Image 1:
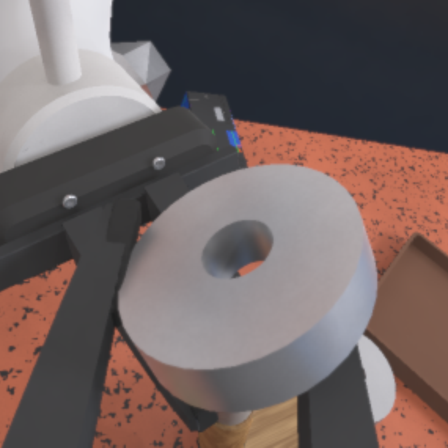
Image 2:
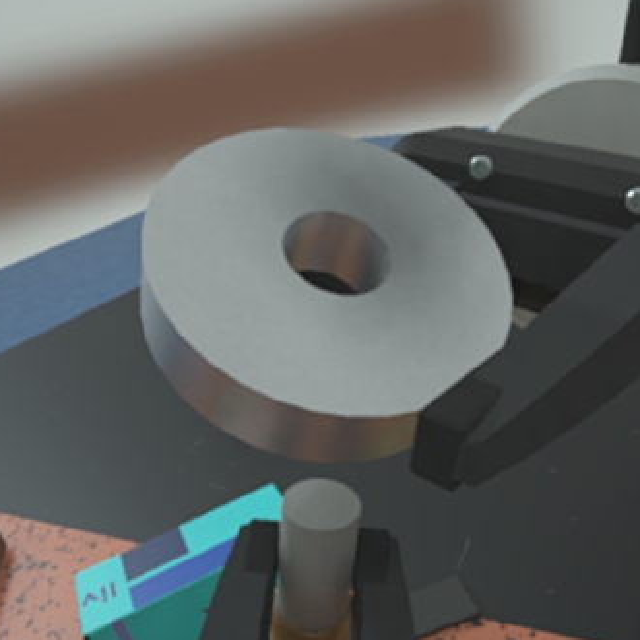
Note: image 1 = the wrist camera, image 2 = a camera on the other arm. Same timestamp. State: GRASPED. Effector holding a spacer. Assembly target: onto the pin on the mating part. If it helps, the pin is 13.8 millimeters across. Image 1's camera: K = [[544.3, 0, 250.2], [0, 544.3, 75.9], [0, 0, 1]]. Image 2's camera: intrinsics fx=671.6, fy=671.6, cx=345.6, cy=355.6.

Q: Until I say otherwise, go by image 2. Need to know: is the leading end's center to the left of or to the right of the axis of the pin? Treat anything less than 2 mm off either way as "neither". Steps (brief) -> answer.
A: Leading end at (317, 308), pin at (321, 503)
Gap along the axis ≈ 37.6 mm
Pushed straight on, it lands at (303, 509)
Its miss has a component of 17.6 px left
Scale that way ≈ 5.77 px/mm
Offset = 17.6 / 5.77 = 3.1 mm
Answer: left
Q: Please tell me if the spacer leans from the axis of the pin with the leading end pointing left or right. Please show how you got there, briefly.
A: Leading end at (317, 308)
10 mm back along its center line: (333, 262)
If it were straight, that would be at (322, 242)
The difference has a component of 13.3 px right
At about 7.28 px/mm, that's 13.3 / 7.28 = 1.8 mm
Its tail end leans asin(1.8 / 10) = 10° that way, so its leading end points left
Answer: left
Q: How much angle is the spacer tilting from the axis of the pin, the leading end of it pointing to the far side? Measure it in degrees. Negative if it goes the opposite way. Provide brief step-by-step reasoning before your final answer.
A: If it were straight, the spacer would be seen about 67° from end-on
It's seen about 41° from end-on
Its tail end leans 67 - 41 = 26° to the near side, so its leading end points to the far side
Answer: +26
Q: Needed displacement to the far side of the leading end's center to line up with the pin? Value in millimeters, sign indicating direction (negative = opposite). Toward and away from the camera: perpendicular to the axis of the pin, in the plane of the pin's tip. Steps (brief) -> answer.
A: Image 2: leading end at (317, 308), pin at (321, 503)
Image 1: leading end at (256, 289), pin at (236, 368)
Let g be the gap along the axis, d the offset away from image 2's camera, and s the offset to the right in image 2
s ≈ -3.1 mm
In image 2 it looks 27.8 mm out along the axis: 0.77 g + 0.63 d + 0.01 s = 27.8
In image 1 it looks 14.9 mm out along the axis: 0.31 g - 0.67 d - 0.68 s = 14.9
Solving: g = 37.6 mm, d = -1.7 mm
Answer: +1.7
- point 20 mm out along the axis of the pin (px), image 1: (242, 338)
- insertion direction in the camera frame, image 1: [-0.09, 0.71, 0.70]
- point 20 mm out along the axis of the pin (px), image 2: (329, 405)
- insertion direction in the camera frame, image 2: [-0.08, 0.89, 0.45]
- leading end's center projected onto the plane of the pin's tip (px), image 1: (242, 354)
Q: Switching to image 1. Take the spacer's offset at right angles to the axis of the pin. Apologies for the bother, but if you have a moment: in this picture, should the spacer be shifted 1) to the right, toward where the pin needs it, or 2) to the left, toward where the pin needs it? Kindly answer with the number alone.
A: 2
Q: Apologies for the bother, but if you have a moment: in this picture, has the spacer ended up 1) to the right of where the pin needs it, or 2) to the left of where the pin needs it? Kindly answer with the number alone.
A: 1
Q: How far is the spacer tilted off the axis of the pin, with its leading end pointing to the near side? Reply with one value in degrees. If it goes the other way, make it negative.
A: +12
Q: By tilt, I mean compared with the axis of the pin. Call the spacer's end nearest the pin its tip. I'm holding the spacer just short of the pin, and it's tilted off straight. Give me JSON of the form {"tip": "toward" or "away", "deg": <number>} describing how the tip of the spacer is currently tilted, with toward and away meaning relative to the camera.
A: {"tip": "toward", "deg": 12}
